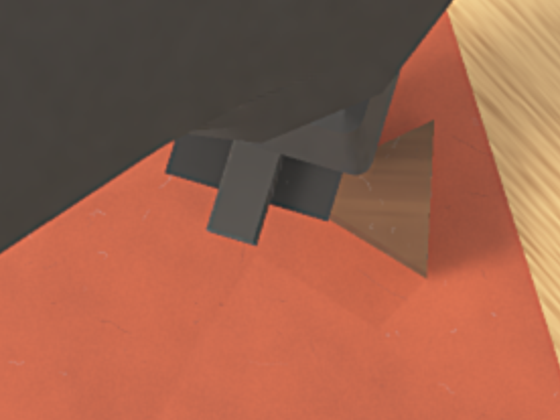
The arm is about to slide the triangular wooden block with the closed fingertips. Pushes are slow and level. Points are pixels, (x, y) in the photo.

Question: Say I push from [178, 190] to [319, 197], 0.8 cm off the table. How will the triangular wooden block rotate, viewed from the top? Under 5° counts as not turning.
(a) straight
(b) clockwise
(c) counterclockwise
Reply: a
